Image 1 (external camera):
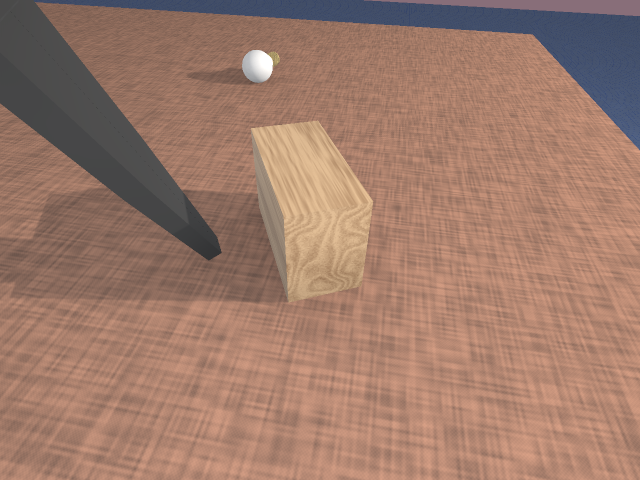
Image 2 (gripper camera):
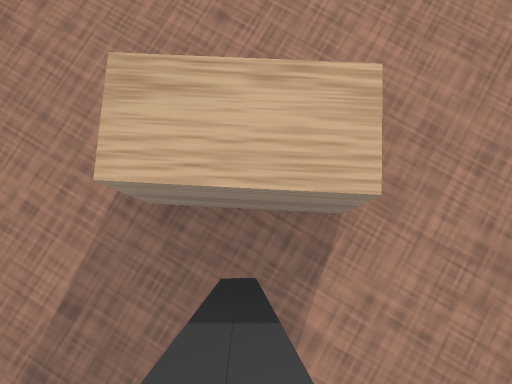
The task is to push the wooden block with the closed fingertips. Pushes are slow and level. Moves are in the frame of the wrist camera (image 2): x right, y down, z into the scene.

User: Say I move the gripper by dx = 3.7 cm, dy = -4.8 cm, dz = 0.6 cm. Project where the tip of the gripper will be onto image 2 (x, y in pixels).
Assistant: (333, 160)

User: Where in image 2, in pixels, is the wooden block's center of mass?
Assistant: (244, 145)

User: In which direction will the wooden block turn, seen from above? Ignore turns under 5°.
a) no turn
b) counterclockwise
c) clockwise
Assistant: b

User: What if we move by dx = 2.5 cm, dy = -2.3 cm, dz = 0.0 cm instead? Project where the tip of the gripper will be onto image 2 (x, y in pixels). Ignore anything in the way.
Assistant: (306, 223)

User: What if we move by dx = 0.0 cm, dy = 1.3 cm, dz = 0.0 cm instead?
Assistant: (239, 319)
